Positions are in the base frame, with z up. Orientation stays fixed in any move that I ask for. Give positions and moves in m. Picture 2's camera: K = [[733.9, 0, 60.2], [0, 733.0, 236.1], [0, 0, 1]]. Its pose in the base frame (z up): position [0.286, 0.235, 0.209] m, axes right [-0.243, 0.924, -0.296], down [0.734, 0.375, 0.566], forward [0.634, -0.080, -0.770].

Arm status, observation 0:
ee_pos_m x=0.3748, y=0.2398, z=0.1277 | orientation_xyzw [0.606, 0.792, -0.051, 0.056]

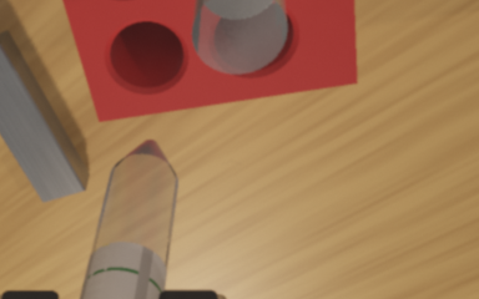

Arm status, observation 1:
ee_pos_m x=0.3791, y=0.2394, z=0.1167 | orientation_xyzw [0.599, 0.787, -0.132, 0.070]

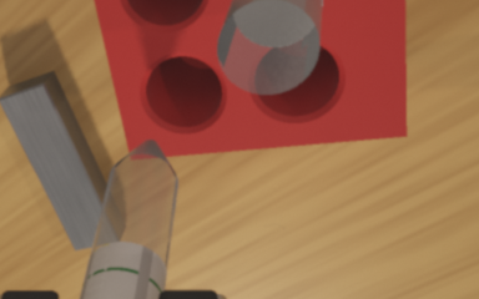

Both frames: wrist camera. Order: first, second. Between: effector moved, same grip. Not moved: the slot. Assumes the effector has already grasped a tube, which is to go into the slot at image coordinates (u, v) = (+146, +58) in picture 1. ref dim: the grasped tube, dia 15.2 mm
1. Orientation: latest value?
[0.599, 0.787, -0.132, 0.070]
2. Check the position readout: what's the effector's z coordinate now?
0.1167
